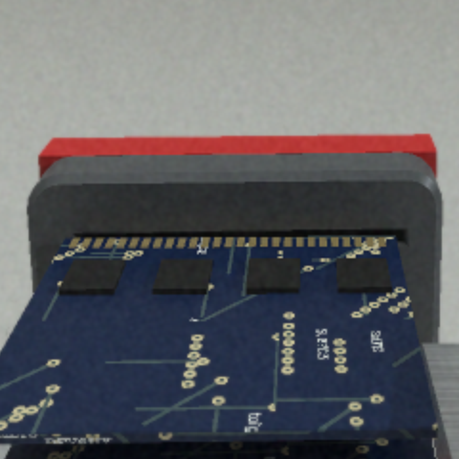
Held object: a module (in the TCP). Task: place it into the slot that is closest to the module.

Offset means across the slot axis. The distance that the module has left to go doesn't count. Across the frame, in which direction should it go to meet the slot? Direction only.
right
